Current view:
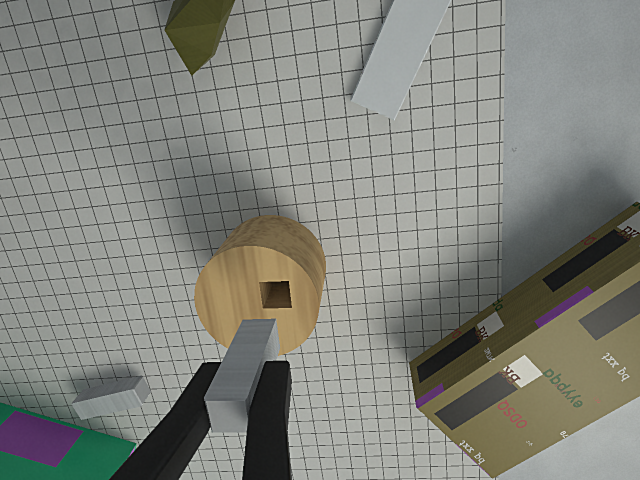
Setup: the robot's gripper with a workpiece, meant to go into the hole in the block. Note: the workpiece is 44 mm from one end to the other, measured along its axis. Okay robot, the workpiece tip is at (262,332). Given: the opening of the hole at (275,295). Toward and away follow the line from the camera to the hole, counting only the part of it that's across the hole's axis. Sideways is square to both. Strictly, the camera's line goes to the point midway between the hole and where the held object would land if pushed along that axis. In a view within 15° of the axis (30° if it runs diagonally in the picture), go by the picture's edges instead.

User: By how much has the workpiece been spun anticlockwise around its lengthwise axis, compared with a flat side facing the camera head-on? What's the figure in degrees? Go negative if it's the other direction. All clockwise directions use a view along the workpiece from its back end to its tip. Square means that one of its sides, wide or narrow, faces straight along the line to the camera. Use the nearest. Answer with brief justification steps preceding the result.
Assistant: Across its tip, its midline runs from (247,333) to (276,332)
Square to the camera, that would run from (248,327) to (276,338)
So it's rolled about 26° anticlockwise
Answer: 26
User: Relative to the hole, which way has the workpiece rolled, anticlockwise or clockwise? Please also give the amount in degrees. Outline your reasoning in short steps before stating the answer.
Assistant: Across its tip, its midline runs from (247,333) to (276,332)
Matched to the hole, that would run from (247,333) to (276,332)
So it's rolled about 0°
Answer: 0°
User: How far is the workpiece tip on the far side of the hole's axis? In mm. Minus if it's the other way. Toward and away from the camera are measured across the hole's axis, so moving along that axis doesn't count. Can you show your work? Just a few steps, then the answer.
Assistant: Tip at (262,332), hole at (275,295)
Gap along the axis ≈ 28.8 mm
Pushed straight in, it lands at (275,296)
Its miss has a component of 1.5 px further from the camera
Scale that way ≈ 1.99 px/mm
Offset = 1.5 / 1.99 = 0.8 mm
Answer: 0.8
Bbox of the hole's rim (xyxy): [258, 280, 292, 308]
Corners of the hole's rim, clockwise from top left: (258,282), (288,280), (292,307), (262,308)
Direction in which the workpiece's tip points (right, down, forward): [0.10, -0.36, 0.93]
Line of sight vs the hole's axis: 30°
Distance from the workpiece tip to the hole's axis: 0.8 mm
